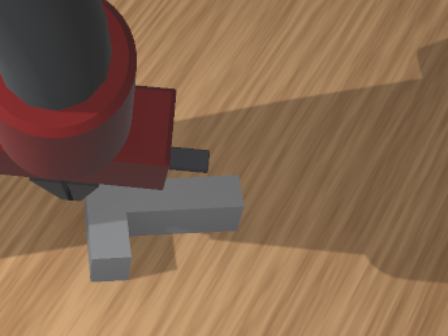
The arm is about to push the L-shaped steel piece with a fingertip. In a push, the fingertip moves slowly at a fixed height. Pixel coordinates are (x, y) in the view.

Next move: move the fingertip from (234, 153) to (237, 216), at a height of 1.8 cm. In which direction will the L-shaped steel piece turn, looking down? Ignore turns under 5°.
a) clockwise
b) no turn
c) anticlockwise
a
